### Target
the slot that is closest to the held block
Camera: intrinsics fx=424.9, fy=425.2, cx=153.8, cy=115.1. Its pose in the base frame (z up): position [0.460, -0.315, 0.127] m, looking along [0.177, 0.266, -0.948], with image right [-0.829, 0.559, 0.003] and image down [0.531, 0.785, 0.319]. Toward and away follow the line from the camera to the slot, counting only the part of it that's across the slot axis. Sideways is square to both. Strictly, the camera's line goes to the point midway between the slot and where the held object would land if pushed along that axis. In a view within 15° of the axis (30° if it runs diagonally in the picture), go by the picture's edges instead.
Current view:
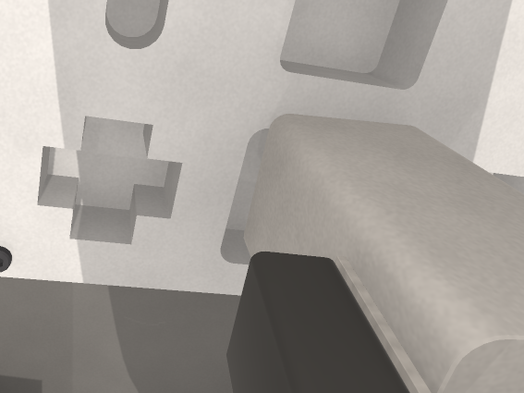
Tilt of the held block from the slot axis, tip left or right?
Right

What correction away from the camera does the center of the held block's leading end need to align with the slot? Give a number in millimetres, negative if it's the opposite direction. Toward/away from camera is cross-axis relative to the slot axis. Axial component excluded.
0.7

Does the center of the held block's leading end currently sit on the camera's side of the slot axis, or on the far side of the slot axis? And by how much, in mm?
Camera's side, 0.7 mm

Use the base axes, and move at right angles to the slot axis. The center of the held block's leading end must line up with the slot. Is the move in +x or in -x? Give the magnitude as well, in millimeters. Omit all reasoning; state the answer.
+x, 6.4 mm
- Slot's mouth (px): (306, 205)

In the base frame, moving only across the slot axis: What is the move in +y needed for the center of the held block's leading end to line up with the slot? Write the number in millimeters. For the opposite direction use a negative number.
1.6

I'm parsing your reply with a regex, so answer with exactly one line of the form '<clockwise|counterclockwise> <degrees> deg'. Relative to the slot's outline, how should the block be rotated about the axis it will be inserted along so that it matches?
clockwise 3 deg

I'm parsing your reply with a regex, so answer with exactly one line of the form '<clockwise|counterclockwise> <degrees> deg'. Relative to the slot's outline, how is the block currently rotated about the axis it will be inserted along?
counterclockwise 3 deg

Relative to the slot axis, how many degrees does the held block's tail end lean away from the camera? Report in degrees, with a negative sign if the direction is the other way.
0
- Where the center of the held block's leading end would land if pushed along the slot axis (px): (326, 186)
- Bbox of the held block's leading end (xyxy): [240, 111, 426, 255]
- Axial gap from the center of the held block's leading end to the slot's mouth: 1.2 mm
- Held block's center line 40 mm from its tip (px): (449, 334)

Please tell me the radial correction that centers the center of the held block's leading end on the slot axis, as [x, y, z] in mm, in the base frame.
[6.4, 1.6, 0.3]
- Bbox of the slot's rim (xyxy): [216, 125, 401, 273]

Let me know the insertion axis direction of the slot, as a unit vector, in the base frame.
[0.06, -0.06, -1.00]
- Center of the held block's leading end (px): (329, 189)

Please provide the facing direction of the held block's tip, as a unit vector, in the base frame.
[0.02, -0.07, -1.00]
